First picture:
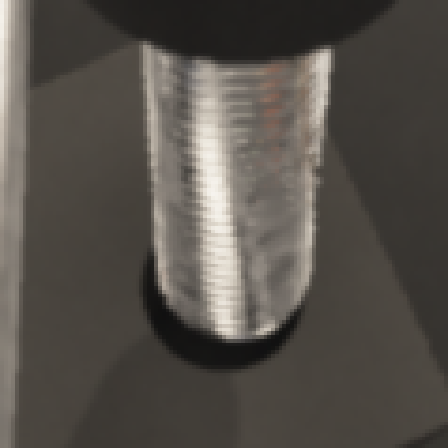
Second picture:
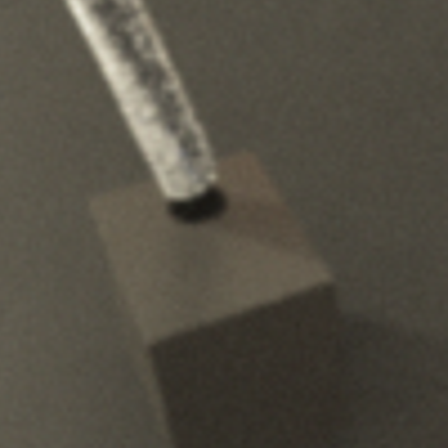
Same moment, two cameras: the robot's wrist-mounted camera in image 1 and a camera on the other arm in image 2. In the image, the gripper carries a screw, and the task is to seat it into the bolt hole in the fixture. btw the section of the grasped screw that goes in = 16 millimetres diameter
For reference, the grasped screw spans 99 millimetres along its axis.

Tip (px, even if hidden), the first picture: [233, 268]
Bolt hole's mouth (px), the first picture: [223, 286]
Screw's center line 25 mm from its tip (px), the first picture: [235, 174]
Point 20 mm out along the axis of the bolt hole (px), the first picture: [227, 259]
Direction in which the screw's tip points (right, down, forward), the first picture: [0.01, 0.55, 0.83]
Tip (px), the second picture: [191, 179]
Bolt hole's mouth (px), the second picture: [198, 203]
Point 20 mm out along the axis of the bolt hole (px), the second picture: [187, 146]
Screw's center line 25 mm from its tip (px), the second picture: [157, 108]
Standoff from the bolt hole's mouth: 8 mm
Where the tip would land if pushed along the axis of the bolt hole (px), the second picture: [195, 201]
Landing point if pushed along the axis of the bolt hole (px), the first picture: [232, 278]
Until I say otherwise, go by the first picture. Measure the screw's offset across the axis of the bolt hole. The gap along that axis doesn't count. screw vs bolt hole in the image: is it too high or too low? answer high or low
high
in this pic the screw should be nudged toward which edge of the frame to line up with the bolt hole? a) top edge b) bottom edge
b
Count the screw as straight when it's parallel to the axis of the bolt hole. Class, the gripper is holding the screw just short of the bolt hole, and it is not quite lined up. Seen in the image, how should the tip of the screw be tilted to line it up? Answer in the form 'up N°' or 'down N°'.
up 12°
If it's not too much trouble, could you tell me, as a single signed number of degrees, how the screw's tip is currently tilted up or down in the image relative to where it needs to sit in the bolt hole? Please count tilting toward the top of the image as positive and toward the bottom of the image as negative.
-12°
